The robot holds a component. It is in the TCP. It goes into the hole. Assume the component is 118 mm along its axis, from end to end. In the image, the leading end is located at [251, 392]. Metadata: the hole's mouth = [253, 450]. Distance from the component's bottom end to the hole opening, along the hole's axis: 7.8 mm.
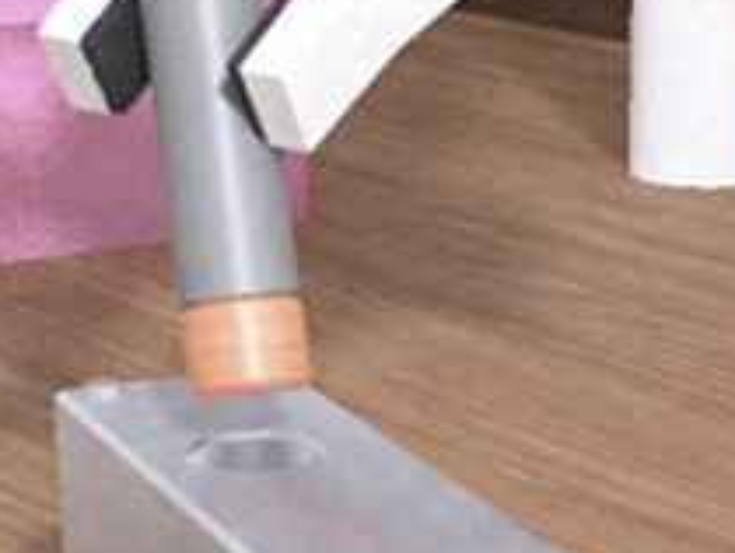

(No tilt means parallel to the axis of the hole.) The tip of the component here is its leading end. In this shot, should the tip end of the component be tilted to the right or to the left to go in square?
It should be tilted to the left.
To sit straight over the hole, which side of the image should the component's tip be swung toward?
Left
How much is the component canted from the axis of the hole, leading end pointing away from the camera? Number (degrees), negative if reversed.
-20
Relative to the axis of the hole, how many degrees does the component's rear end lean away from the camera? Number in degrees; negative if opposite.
20
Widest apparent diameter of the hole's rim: 127 px
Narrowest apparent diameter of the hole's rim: 38 px
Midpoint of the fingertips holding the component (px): [172, 92]
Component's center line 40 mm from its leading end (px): [212, 83]
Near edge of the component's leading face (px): [250, 389]
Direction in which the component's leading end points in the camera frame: [0.13, 0.99, -0.01]
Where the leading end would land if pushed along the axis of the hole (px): [254, 450]
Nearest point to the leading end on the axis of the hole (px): [251, 392]
